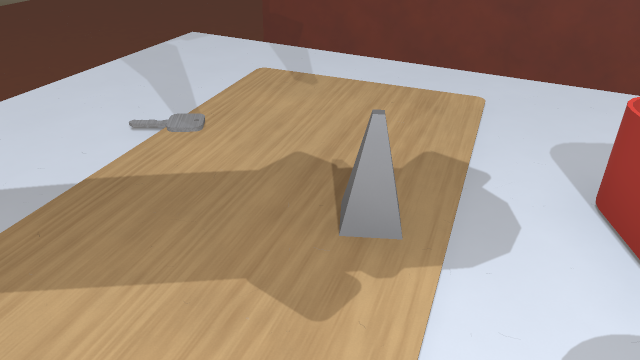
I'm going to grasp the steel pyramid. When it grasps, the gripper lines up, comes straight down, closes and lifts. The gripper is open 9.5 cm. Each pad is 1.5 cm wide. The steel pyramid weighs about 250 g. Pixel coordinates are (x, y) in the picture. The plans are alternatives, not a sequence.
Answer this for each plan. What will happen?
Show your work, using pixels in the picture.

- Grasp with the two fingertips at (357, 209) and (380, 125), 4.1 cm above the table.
Way in: clear.
The fingers overlap it by 2.5 cm from their tips.
Width at the pads: 1.7 cm
Once gripped, the pads press on it about 10° from head-on.
Weight: about 250 g
Center of mass: (372, 190), 0.1 cm horizontally from the middle of where it's gripped
The pads can hold that.
Answer: It's held firmly, and lifts cleanly.

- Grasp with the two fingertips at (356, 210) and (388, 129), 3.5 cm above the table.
Way in: clear.
The fingers overlap it by 3.1 cm from their tips.
Width at the pads: 2.1 cm
Once gripped, the pads press on it about 10° from head-on.
Weight: about 250 g
Center of mass: (372, 190), 0.0 cm horizontally from the middle of where it's gripped
The pads can hold that.
Answer: It's held firmly, and lifts cleanly.

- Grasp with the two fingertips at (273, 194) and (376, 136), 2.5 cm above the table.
Way in: clear.
Between the pads: nothing. They close 0.8 cm to the side of it.
Answer: The fingers miss it, and close on air.
